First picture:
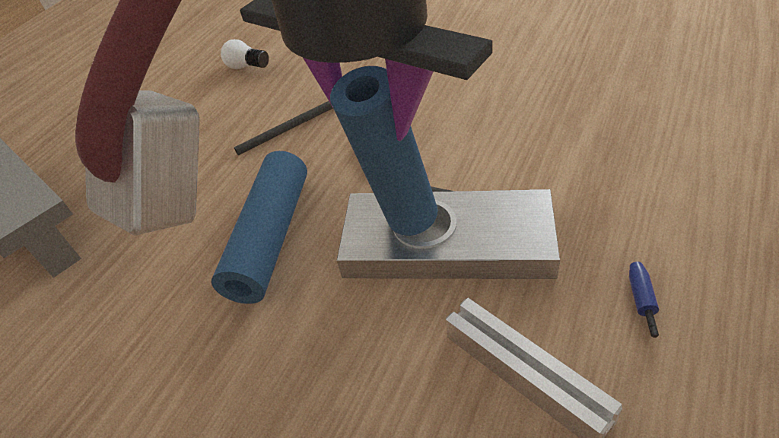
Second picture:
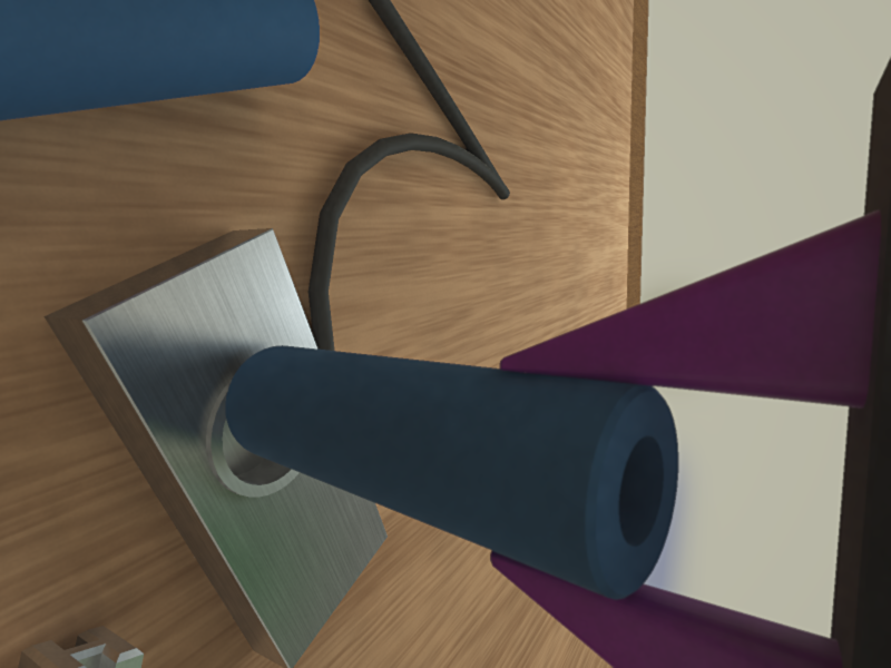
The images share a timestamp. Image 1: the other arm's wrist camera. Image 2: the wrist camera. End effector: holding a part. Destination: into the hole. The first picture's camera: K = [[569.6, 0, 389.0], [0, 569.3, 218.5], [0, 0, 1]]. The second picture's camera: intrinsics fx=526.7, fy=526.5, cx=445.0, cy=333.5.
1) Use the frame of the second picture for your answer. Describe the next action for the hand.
Swing the part's back end 2° toward the top of the picture and 12° away from the viewer, pivoting on its tip. Move the part 7.3 mm toward the bottom of the picture and 2.3 mm away from the viewer. Then guide it straight in.
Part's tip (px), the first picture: [411, 213]
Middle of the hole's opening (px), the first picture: [424, 221]
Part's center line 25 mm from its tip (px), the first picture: [401, 186]
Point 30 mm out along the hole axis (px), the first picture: [419, 182]
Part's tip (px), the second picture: [280, 401]
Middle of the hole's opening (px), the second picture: [271, 428]
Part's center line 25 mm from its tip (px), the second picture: [337, 415]
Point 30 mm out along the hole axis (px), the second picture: [359, 448]
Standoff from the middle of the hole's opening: 3.1 mm
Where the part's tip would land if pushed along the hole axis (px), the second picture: [272, 399]
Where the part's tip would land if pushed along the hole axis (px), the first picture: [412, 217]
